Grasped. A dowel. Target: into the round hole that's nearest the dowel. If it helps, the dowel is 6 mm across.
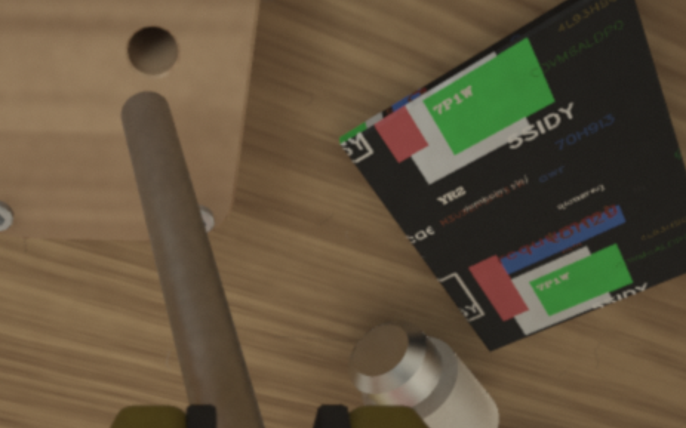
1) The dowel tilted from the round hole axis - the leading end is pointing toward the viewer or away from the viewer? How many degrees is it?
0 degrees

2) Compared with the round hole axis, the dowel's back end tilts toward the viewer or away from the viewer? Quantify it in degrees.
0 degrees

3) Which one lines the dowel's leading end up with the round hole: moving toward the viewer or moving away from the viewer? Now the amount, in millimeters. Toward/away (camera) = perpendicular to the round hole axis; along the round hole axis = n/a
Toward, 1.2 mm

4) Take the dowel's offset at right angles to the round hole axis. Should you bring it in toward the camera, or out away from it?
In toward the camera

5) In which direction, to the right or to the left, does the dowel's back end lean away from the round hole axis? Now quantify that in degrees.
Right, 10 degrees

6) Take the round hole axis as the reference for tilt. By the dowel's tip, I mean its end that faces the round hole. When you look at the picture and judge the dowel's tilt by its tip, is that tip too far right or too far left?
The tip is too far left.
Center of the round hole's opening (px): (152, 53)
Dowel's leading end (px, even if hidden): (144, 109)
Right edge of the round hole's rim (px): (178, 54)
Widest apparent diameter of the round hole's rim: 51 px
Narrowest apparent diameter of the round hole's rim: 48 px
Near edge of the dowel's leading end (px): (144, 93)
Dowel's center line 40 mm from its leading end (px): (213, 368)
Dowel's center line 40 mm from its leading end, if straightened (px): (136, 371)
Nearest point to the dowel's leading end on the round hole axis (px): (151, 101)
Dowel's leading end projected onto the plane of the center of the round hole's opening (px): (145, 61)
